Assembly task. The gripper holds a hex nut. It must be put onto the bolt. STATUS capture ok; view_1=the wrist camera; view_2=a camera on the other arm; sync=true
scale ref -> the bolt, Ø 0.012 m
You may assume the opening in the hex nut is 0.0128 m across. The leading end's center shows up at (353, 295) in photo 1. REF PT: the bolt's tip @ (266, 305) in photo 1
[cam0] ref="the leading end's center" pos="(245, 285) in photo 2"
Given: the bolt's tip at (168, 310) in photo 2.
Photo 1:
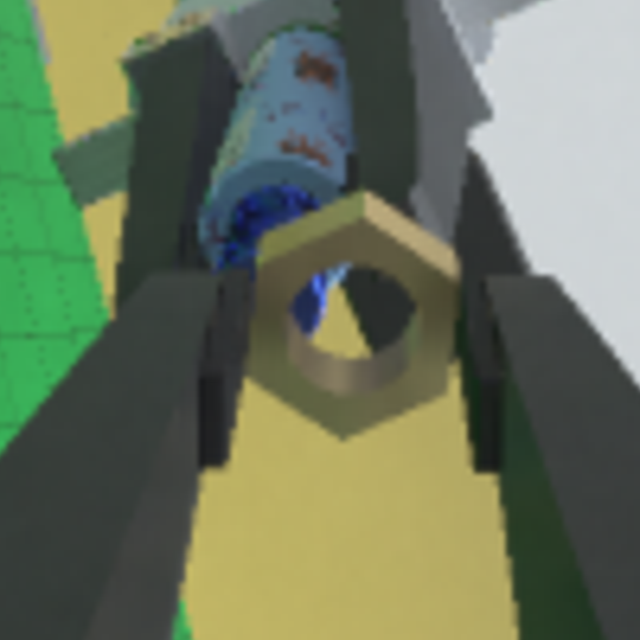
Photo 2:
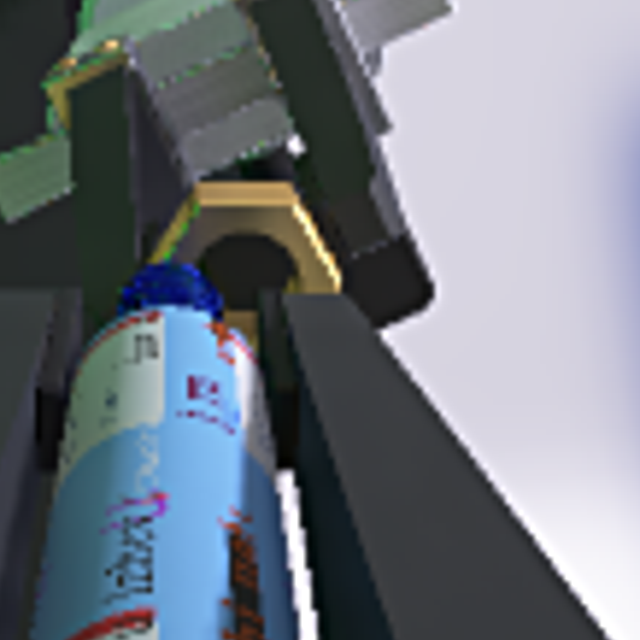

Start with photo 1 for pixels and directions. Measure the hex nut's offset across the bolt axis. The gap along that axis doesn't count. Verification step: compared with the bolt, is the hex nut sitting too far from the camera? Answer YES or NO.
NO
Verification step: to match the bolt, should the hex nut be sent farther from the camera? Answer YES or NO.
YES
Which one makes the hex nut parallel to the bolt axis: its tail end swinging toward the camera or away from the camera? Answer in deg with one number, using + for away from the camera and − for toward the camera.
0.2
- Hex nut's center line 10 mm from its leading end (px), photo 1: (352, 329)
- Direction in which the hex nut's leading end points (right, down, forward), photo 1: [-0.05, -0.15, 0.99]
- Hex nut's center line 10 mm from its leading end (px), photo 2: (242, 261)
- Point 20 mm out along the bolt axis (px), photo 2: (169, 259)
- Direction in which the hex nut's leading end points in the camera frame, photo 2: [0.04, 0.16, -0.99]
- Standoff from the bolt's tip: 3 mm
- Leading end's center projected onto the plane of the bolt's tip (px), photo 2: (246, 292)
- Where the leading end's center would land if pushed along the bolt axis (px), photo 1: (353, 287)
